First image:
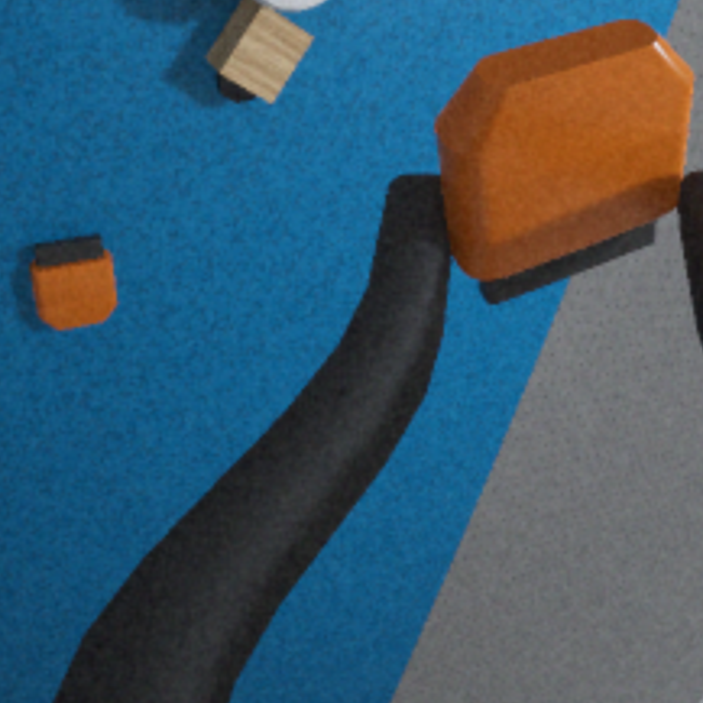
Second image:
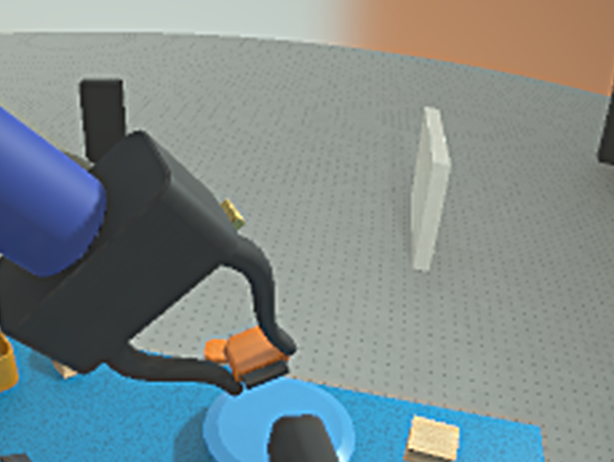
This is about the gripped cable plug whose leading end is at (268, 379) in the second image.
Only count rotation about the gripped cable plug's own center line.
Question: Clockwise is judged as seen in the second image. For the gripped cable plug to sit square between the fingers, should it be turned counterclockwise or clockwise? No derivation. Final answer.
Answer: Counterclockwise

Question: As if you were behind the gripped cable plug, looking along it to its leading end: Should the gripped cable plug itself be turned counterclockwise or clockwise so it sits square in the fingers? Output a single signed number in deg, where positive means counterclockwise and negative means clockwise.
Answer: -26

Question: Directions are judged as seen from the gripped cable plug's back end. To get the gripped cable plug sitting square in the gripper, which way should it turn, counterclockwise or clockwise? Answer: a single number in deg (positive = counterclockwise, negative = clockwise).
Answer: -26

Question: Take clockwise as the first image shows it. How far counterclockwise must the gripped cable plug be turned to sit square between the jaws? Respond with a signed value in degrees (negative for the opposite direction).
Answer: -26
